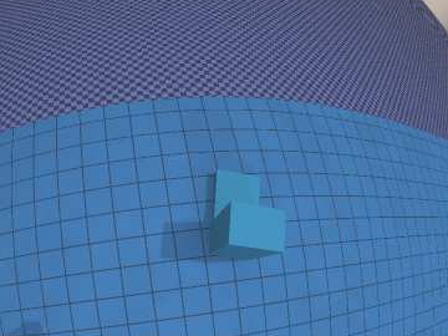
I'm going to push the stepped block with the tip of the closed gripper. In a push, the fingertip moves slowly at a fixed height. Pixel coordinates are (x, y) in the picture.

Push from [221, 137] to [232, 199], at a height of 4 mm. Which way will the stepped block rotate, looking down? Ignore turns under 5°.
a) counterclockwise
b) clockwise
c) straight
c
